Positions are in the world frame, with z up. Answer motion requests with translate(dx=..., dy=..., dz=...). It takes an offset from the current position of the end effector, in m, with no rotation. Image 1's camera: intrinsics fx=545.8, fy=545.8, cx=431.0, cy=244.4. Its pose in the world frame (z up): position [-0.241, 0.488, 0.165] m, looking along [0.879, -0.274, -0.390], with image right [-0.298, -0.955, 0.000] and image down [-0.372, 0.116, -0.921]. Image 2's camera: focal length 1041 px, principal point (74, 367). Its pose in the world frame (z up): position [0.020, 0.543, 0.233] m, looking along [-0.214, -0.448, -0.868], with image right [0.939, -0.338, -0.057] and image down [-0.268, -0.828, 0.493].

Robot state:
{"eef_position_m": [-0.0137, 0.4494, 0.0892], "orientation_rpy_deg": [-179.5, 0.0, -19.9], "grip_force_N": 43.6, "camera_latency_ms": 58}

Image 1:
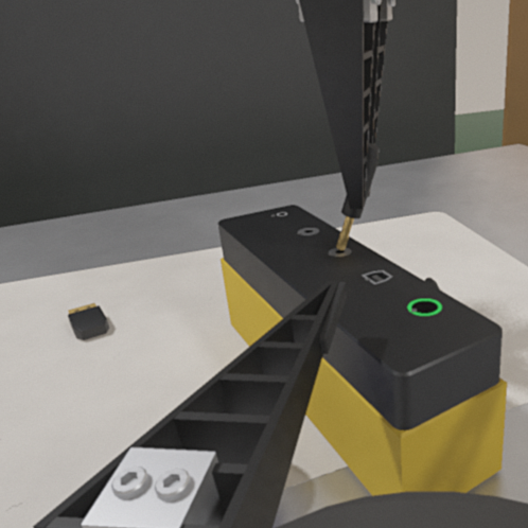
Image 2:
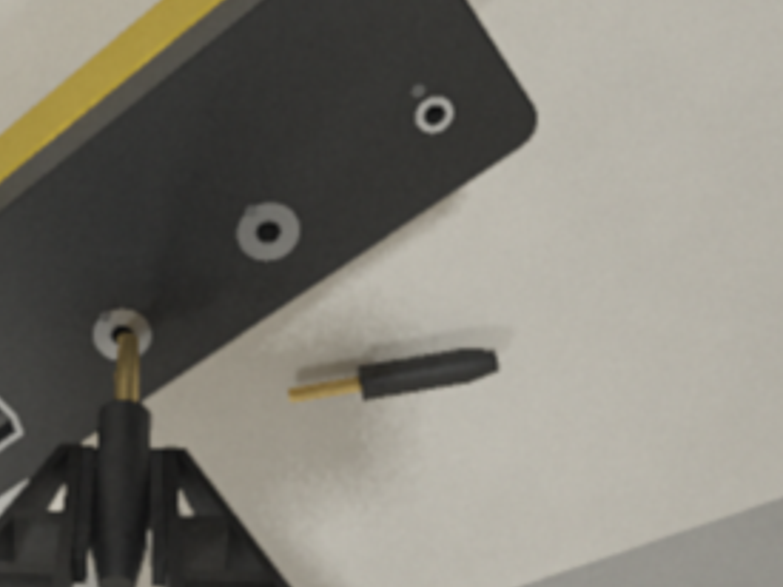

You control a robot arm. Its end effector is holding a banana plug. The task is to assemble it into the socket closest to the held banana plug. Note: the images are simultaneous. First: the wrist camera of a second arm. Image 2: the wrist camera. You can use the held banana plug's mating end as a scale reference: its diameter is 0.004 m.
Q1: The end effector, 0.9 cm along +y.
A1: translate(dx=0.0000, dy=0.0090, dz=0.0000)
